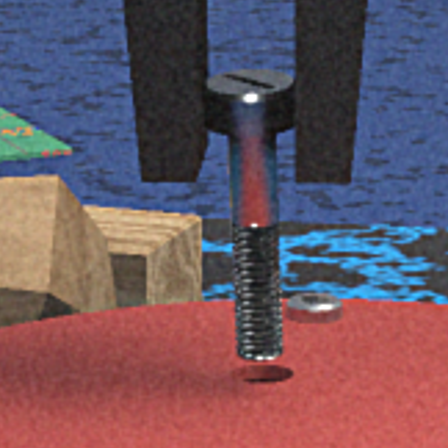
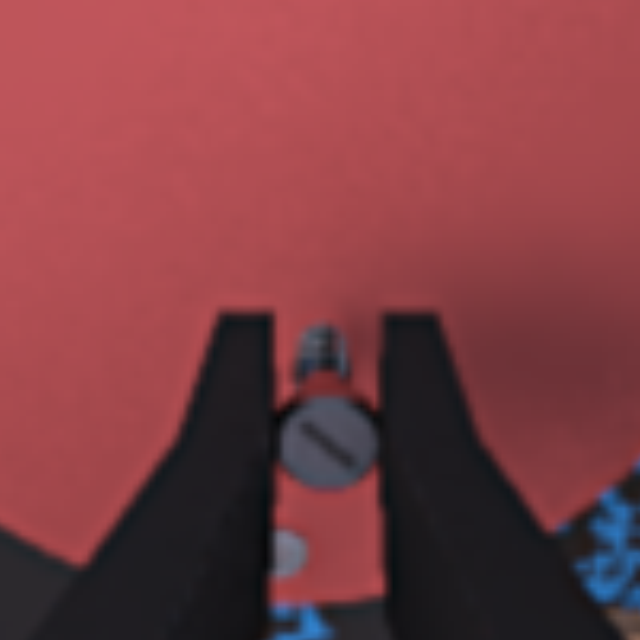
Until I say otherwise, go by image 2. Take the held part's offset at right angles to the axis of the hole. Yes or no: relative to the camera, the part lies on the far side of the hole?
No
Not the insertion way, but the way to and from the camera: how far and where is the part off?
5 mm too close to the camera
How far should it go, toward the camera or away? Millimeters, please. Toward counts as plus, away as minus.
-5 mm
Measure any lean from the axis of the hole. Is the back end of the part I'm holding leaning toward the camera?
Yes.
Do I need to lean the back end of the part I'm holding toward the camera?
No.
